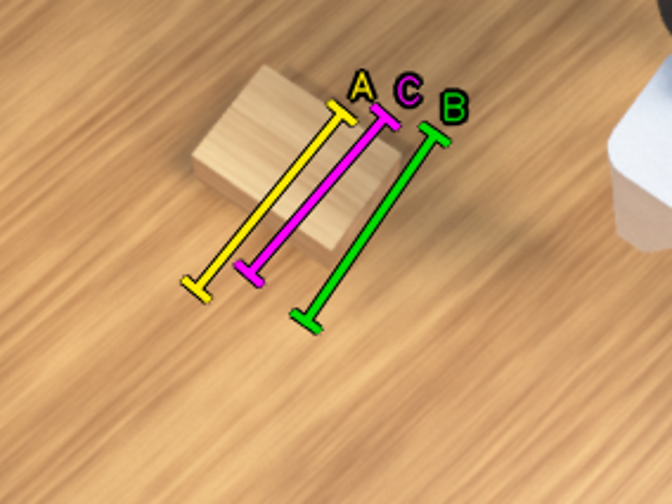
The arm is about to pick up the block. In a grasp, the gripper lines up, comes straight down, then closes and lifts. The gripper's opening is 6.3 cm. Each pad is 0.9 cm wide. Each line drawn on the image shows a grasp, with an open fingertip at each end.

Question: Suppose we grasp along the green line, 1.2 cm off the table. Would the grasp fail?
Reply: Yes
